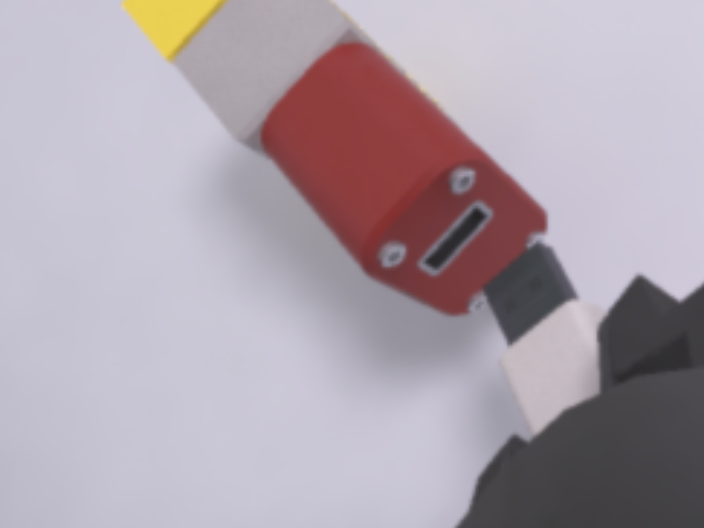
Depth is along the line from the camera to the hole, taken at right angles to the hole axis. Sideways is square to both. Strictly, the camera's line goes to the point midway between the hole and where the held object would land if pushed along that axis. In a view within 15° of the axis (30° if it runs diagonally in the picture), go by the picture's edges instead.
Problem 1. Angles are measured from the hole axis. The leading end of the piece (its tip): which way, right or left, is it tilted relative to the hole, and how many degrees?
Right, 15.6°
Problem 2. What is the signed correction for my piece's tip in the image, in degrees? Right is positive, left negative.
-15.6°
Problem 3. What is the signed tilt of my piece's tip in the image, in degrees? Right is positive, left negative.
15.6°
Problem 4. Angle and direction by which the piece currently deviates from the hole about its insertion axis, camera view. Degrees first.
14.2° counterclockwise
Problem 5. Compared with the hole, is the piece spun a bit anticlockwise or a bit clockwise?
anticlockwise
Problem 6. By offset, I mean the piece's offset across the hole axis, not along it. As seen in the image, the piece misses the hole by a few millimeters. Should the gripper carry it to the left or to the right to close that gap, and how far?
To the left, 4 mm
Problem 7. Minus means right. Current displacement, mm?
-4 mm
